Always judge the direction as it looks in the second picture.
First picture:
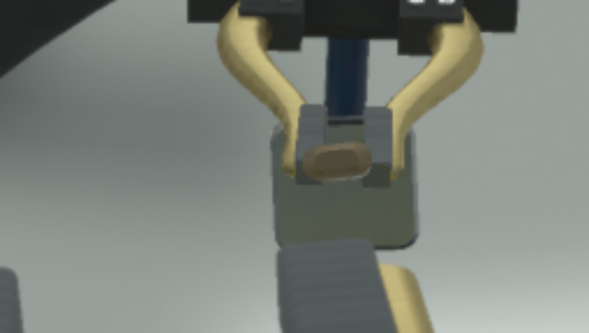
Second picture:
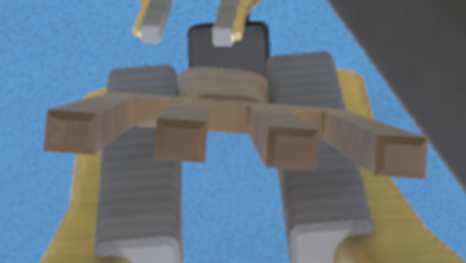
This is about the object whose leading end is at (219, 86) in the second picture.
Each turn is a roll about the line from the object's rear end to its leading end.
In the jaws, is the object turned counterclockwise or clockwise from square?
Clockwise

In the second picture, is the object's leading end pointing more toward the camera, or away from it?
Away

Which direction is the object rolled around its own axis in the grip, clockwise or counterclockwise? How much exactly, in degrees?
Clockwise, 9°
